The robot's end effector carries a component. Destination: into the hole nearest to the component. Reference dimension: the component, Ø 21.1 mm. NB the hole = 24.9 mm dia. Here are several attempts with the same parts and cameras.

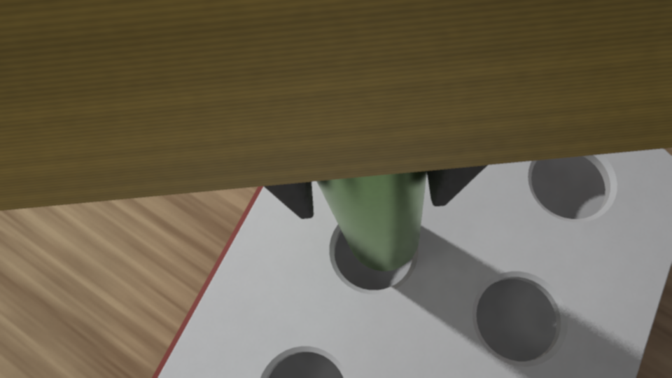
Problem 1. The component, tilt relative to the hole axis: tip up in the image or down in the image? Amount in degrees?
Up, 1.9 degrees

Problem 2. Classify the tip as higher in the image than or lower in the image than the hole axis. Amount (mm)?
Higher, 2 mm

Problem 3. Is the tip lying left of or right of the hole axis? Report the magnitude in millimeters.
Right, 3 mm

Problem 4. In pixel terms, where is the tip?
(383, 235)

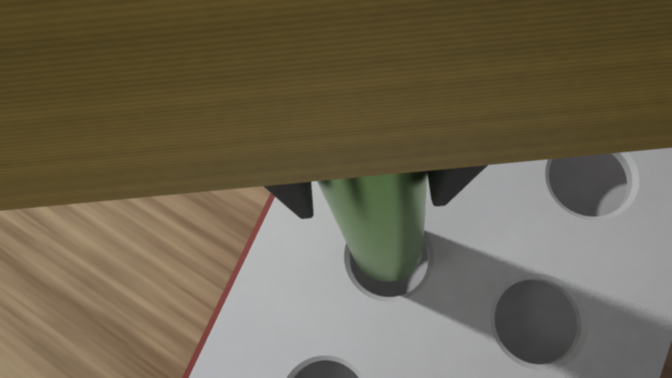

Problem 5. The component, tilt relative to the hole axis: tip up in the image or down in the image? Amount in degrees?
Down, 5.1 degrees

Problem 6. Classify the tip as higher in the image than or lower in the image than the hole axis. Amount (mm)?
Higher, 2 mm

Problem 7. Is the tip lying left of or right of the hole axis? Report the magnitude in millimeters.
0 mm

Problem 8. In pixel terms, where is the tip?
(387, 246)

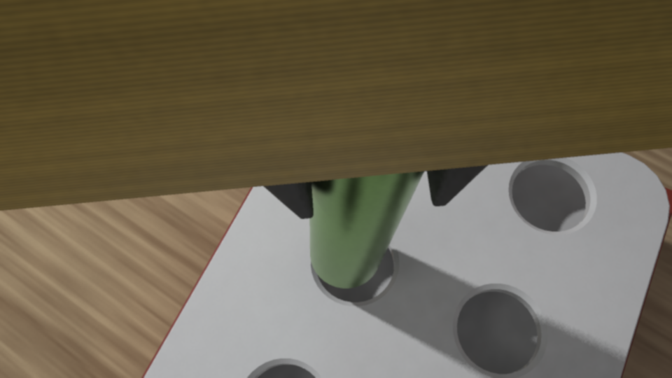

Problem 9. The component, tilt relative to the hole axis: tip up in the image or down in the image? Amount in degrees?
Down, 0.3 degrees

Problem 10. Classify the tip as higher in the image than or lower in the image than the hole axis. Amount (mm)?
0 mm

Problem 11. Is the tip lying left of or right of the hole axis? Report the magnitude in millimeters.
Left, 3 mm

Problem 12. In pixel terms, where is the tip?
(345, 253)

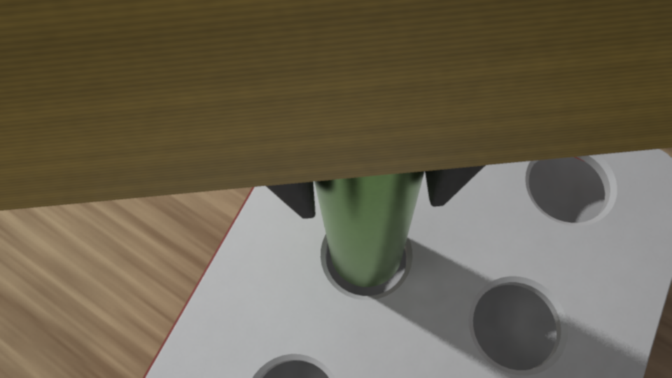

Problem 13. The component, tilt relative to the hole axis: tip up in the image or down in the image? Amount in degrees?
0.0 degrees

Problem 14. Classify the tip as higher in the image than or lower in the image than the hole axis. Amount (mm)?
0 mm

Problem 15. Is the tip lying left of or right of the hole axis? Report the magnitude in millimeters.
0 mm

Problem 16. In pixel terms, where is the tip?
(366, 251)

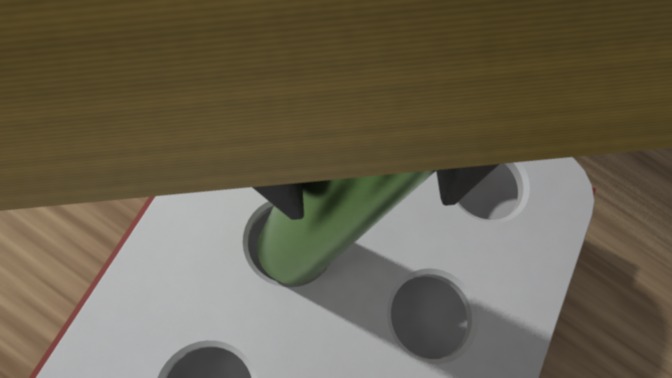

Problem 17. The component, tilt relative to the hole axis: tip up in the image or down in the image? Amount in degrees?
Down, 1.2 degrees

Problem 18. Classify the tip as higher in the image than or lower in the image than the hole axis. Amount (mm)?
Lower, 3 mm

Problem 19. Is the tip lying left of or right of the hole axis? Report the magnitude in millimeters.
Right, 1 mm

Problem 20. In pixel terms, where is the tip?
(293, 248)

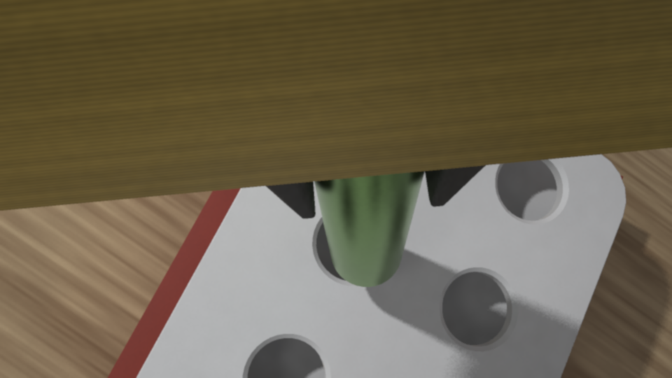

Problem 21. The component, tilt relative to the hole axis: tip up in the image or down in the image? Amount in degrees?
Down, 11.8 degrees

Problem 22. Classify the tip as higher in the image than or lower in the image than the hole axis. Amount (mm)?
Lower, 4 mm

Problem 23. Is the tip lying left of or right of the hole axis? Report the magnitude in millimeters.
0 mm

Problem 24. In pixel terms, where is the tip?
(366, 251)
